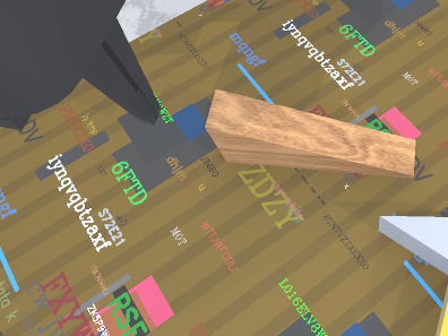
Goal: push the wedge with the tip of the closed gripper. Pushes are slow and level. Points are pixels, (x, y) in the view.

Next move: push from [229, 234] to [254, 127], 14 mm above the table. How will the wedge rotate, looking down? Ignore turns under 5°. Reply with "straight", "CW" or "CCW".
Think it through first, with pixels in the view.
In the view, it goes mostly up.
The center of mass is at [292, 138].
The push's line passes left of the center of mass.
Pushing up, left of the center of mass, turns it clockwise.
Answer: CW
